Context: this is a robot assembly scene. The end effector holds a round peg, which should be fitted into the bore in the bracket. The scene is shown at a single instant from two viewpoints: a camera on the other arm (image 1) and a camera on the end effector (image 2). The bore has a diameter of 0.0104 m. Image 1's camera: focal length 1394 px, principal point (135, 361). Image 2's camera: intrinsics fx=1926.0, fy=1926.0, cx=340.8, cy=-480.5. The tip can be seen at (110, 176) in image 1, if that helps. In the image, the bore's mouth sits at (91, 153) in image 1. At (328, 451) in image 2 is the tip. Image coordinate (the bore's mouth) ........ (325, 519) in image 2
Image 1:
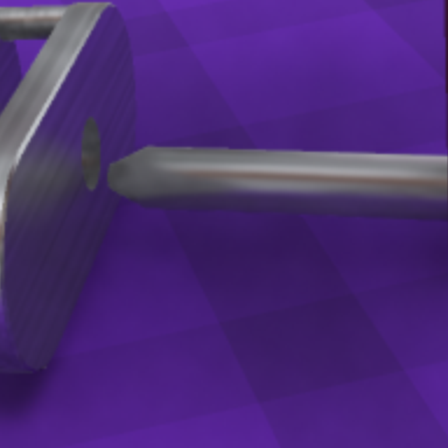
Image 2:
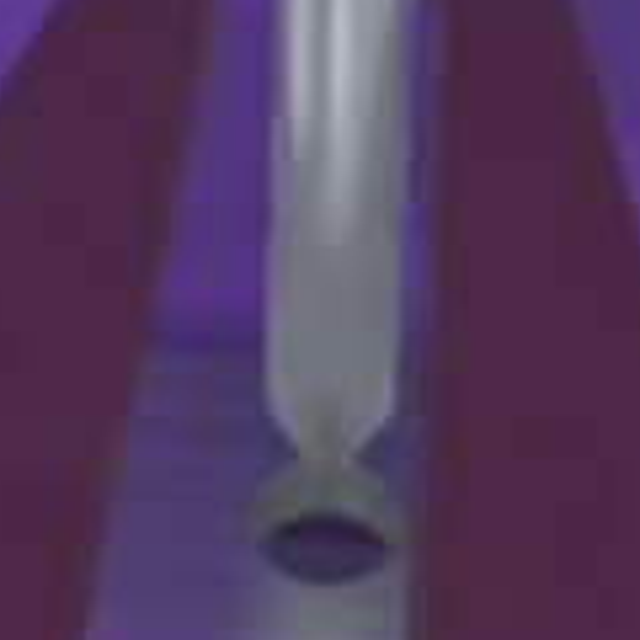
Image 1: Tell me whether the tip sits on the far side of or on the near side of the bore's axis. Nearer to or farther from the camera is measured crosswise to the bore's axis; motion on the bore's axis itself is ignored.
Far side
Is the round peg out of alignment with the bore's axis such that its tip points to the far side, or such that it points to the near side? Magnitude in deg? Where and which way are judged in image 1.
Near side, 1°
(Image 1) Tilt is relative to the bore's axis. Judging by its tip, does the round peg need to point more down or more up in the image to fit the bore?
down
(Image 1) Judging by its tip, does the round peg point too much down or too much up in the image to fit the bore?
up
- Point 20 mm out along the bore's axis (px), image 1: (230, 153)
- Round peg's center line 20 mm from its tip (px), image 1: (248, 181)
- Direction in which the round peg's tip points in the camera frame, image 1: [-0.97, -0.06, 0.21]
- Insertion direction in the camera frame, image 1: [-0.97, -0.03, 0.23]
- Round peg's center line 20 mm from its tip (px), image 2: (337, 221)
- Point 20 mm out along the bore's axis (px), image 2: (330, 297)
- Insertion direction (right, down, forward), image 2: [-0.02, 0.92, 0.38]
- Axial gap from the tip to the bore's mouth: 2.3 mm
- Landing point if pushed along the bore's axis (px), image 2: (327, 475)
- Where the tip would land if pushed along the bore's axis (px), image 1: (94, 176)
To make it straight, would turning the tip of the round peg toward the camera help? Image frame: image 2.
No
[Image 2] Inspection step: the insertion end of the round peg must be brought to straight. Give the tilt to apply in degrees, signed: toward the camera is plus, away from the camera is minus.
-2°
